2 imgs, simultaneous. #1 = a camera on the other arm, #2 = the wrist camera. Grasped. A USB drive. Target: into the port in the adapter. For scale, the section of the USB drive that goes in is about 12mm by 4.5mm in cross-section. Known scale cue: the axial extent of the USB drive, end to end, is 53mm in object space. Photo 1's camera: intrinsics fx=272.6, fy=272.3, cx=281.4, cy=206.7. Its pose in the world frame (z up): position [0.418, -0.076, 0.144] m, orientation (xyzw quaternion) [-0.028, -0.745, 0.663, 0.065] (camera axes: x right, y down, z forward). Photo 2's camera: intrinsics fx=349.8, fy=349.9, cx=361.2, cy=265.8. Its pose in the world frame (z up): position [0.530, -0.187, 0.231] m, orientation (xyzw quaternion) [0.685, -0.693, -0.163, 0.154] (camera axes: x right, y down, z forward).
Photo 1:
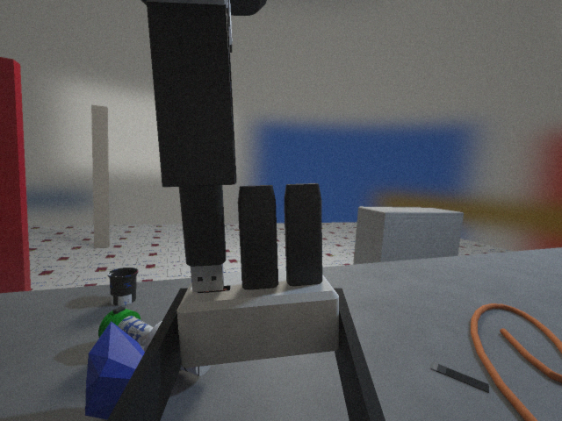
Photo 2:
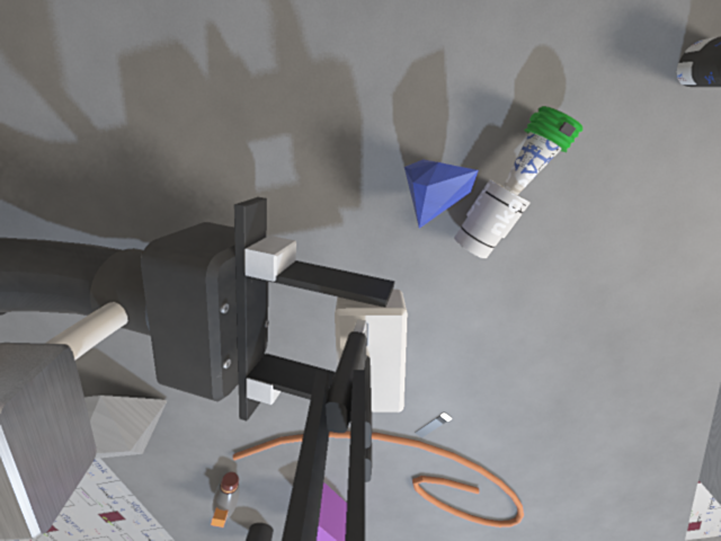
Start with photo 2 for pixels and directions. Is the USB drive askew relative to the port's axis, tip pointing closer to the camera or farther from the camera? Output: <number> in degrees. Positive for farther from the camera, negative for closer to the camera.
-1
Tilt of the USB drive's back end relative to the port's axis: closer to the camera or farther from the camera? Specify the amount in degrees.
farther, 1°
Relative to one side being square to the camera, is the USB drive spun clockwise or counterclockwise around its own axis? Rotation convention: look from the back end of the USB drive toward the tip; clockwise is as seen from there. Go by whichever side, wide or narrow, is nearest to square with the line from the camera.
counterclockwise
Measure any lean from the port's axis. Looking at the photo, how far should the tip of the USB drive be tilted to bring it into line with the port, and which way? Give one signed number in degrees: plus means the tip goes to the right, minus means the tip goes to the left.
-9°
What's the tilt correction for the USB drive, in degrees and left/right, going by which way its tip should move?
9° left
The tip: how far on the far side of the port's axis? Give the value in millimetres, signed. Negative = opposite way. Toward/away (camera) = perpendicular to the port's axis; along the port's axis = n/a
-2.3
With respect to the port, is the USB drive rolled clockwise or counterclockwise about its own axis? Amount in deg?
0°
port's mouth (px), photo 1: (214, 289)
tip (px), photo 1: (208, 288)
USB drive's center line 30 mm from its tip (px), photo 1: (203, 217)
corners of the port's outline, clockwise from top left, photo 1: (199, 287), (230, 285), (230, 290), (197, 293)
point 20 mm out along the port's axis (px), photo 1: (211, 241)
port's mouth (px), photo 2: (362, 334)
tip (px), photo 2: (362, 330)
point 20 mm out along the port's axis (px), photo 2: (361, 360)
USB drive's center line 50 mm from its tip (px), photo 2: (338, 410)
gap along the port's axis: 0.6 mm
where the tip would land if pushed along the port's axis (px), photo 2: (362, 330)
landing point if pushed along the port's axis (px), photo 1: (208, 289)
